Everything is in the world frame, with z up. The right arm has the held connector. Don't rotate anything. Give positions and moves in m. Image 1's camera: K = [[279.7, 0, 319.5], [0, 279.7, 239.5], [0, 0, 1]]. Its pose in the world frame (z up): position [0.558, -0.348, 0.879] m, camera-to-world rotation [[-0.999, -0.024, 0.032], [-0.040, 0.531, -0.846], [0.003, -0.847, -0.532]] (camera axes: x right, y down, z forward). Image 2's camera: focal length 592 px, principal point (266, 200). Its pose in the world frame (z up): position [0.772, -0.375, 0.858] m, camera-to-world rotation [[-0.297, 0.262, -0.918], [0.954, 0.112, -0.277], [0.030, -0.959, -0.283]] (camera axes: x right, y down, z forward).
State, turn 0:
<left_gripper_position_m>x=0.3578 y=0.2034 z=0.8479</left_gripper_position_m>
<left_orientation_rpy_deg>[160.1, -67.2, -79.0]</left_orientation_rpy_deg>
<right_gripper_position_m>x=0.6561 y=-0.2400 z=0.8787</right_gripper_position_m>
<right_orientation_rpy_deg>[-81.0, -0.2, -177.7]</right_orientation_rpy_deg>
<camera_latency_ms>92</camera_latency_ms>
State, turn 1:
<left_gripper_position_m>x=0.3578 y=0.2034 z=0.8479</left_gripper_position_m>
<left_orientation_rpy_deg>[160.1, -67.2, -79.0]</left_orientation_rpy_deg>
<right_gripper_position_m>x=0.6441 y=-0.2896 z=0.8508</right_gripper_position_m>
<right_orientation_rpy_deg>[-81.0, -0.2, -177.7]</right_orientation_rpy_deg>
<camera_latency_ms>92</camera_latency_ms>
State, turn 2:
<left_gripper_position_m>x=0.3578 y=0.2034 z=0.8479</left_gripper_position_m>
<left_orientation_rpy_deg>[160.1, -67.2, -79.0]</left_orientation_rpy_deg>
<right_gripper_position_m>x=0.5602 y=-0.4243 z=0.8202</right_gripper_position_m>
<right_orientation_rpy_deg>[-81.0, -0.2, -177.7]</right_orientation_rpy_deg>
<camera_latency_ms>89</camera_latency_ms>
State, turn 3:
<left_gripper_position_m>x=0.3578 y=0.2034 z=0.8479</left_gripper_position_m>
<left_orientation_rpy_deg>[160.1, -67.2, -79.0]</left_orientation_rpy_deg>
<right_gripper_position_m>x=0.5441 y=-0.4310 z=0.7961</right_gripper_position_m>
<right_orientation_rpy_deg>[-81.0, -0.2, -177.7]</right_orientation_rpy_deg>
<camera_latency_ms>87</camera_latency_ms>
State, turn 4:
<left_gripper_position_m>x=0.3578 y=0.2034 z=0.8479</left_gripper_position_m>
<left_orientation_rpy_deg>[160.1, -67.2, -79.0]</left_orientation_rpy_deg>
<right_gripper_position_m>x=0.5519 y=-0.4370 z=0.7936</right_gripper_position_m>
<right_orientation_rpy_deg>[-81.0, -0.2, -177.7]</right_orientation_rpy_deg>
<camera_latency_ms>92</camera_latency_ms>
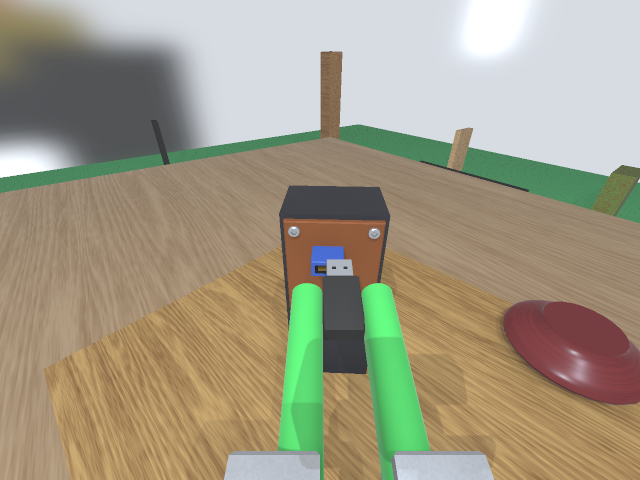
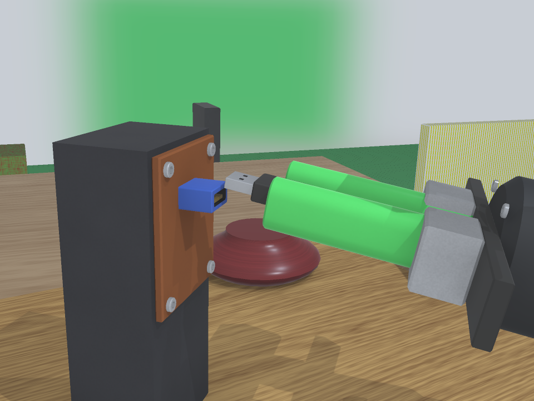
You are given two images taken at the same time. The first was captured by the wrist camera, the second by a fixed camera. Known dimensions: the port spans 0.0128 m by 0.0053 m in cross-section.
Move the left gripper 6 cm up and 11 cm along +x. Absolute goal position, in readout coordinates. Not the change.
x=0.4678 y=0.2034 z=0.9079

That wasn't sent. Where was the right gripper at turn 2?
x=0.5602 y=-0.4243 z=0.8202

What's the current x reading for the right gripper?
0.5519 m

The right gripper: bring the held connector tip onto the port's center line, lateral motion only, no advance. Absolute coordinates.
x=0.5574 y=-0.4370 z=0.7874
